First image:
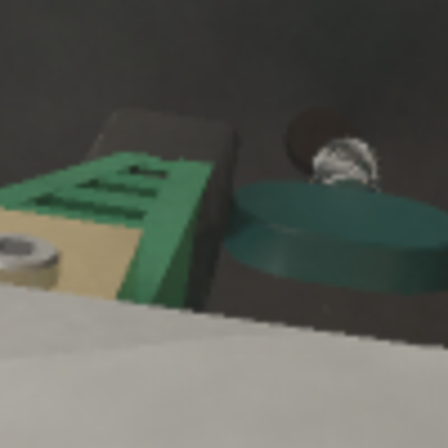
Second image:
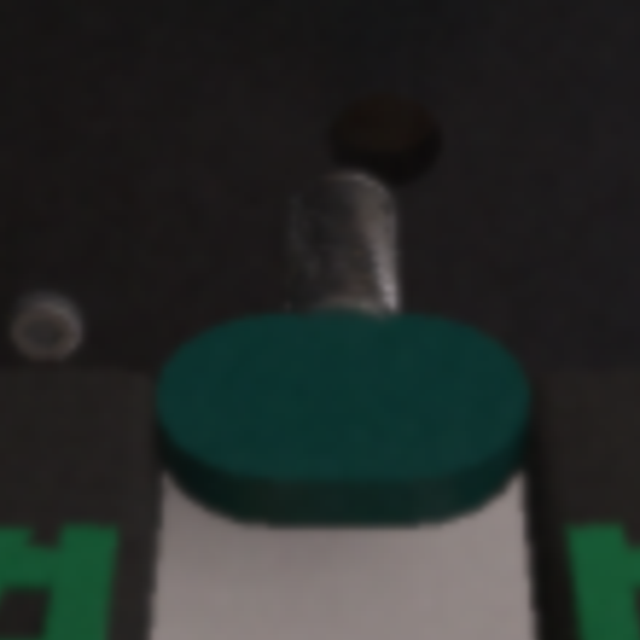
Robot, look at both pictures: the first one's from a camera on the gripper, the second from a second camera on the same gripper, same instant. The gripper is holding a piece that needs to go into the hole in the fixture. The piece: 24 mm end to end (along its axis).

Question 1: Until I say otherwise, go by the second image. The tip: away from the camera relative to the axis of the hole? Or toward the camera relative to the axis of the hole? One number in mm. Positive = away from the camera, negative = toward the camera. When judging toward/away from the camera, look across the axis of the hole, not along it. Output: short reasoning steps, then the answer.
The second image: tip at (342, 212), hole at (384, 141)
The first image: tip at (347, 169), hole at (321, 142)
Let g be the gap along the axis, d the offset away from the second image's camera, and s the offset to the right in the second image
s ≈ -2.5 mm
In the second image it looks 3.9 mm out along the axis: 0.56 g + 0.83 d + 0.01 s = 3.9
In the first image it looks 2.1 mm out along the axis: 0.26 g - 0.96 d - 0.05 s = 2.1
Solving: g = 7.2 mm, d = -0.1 mm
Answer: -0.1

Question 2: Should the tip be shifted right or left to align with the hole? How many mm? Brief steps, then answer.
Tip at (342, 212), hole at (384, 141)
Gap along the axis ≈ 7.3 mm
Pushed straight in, it lands at (342, 140)
Its miss has a component of 42.1 px left
Scale that way ≈ 17.05 px/mm
Offset = 42.1 / 17.05 = 2.5 mm
Answer: Right, 2.5 mm

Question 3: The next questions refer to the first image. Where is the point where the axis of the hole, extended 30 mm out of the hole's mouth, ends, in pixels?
(312, 249)

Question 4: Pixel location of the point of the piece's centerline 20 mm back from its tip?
(345, 243)

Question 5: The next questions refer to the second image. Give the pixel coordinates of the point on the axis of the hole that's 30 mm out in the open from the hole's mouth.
(393, 484)

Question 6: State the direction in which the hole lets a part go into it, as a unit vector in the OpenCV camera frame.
[0.00, -0.42, 0.91]

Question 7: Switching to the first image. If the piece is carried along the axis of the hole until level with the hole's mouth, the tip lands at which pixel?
(347, 147)
